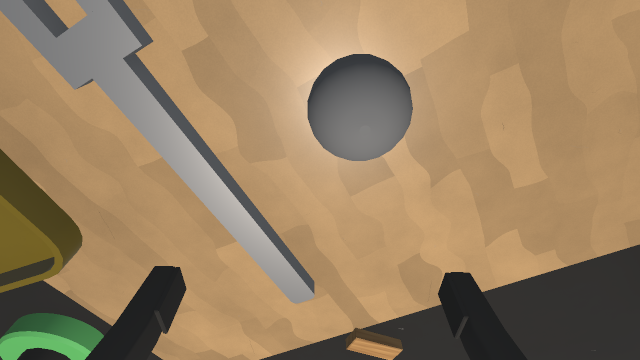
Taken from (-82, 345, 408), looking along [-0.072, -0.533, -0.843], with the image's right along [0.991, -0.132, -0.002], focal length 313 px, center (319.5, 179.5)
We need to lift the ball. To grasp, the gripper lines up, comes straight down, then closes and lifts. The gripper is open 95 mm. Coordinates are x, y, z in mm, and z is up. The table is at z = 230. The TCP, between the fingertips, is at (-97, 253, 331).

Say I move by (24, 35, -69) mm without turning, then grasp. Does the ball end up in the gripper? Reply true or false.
true
